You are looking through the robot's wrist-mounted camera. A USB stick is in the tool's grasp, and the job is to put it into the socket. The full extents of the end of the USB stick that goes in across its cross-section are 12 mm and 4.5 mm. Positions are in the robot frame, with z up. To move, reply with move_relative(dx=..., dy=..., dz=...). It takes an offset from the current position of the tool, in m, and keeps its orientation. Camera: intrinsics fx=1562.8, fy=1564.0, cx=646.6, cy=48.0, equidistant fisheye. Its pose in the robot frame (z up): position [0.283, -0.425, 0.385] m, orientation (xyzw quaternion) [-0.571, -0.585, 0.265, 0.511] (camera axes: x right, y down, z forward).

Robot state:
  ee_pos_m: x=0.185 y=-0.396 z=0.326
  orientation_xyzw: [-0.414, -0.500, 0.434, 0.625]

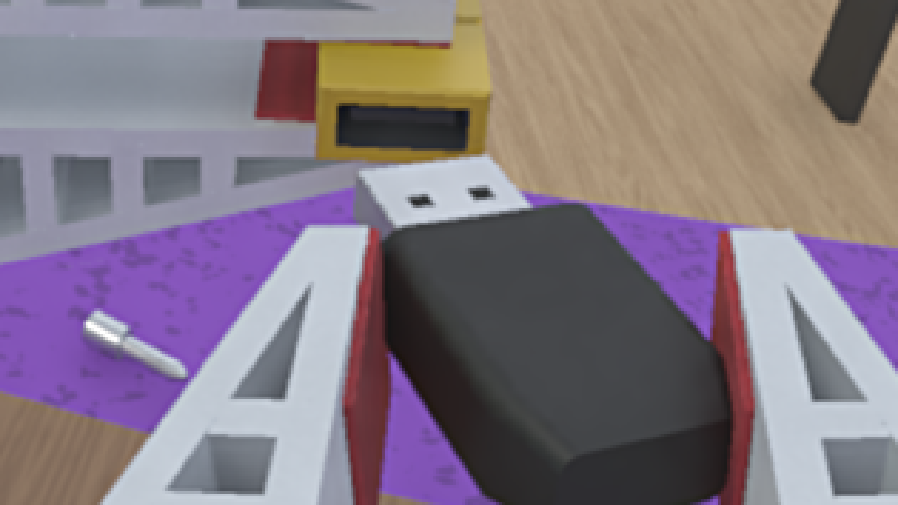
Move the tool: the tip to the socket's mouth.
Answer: move_relative(dx=-0.014, dy=-0.001, dz=-0.002)
